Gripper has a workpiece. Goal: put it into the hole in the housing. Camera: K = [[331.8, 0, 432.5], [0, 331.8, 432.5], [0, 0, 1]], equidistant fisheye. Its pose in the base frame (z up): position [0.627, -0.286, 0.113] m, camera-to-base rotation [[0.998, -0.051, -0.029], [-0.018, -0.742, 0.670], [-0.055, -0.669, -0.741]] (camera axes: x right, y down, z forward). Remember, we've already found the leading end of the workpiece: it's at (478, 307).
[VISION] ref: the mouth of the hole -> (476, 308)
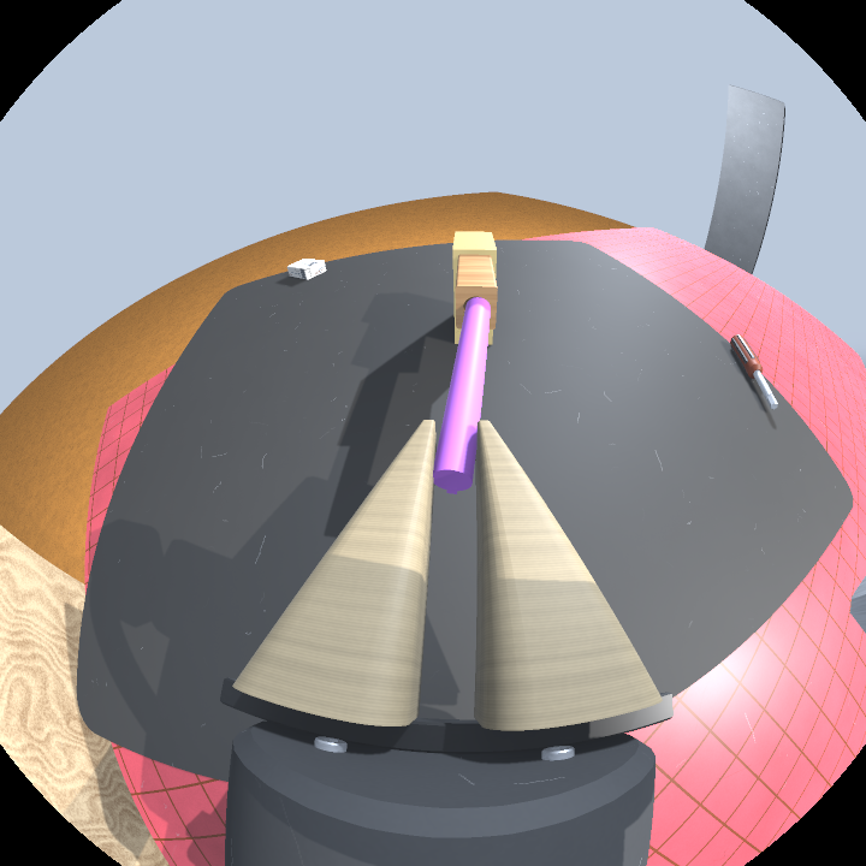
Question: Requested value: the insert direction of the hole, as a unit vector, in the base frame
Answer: [0.11, 0.99, 0.00]

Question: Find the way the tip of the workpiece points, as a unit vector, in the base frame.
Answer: [0.20, 0.98, 0.06]

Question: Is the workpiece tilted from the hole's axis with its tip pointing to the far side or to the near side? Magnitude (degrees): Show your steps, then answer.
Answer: Tip at (478, 307)
50 mm back along its center line: (466, 387)
If it were straight, that would be at (481, 380)
The difference has a component of 7.3 px to the far side
At about 2.47 px/mm, that's 7.3 / 2.47 = 3.0 mm
Its rear end leans asin(3.0 / 50) = 3° that way, so its tip points to the near side
Answer: 3 degrees to the near side

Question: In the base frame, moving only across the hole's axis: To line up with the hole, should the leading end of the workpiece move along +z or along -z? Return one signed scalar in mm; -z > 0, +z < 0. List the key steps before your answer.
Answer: Move right ≈ -0.9 mm, along [0.99, -0.11, 0.06]
Move to the far side ≈ 0.6 mm, along [0.06, -0.01, -1.00]
z: -0.9 × 0.06 + 0.6 × -1.0 = -0.7 mm
Answer: 0.7

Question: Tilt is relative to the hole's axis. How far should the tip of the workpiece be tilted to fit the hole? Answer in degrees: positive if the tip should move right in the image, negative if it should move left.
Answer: -5°

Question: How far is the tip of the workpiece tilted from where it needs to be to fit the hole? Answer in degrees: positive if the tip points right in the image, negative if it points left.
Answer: +5°

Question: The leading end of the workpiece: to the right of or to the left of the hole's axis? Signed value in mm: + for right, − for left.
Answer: 0.9

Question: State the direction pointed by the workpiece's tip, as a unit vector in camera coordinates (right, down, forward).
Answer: [0.17, -0.78, 0.60]

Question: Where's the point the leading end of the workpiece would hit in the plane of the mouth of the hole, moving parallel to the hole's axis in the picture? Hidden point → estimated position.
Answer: (478, 307)
